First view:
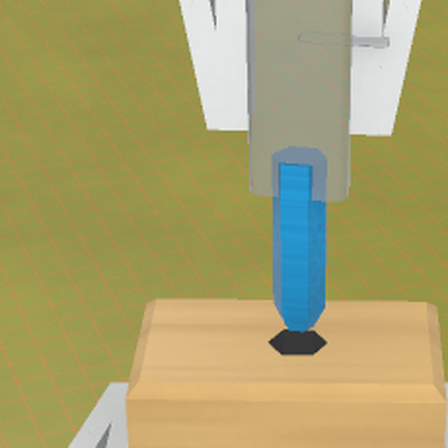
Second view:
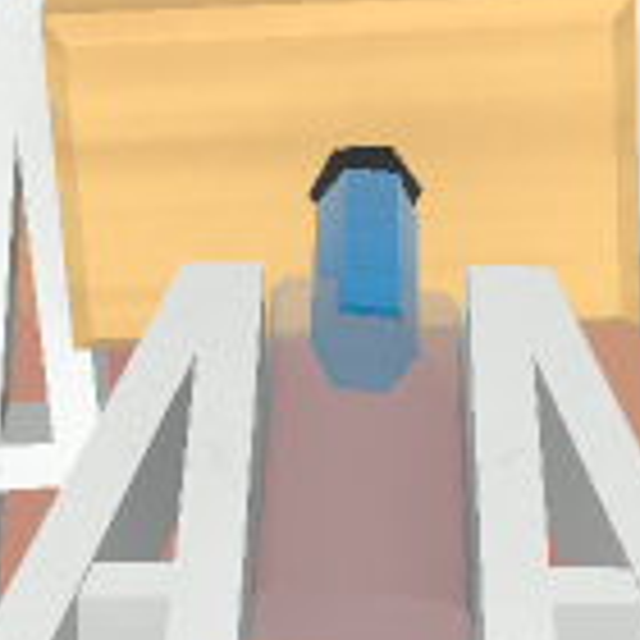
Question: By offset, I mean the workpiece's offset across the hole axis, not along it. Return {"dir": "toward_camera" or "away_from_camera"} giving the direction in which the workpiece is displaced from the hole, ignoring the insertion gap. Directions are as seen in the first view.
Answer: {"dir": "away_from_camera"}
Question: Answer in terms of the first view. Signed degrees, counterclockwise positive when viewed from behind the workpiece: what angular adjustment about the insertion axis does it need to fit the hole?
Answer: +10
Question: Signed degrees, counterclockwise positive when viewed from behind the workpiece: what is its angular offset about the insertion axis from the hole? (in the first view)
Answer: -10
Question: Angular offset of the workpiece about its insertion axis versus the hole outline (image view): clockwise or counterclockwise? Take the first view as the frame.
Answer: clockwise
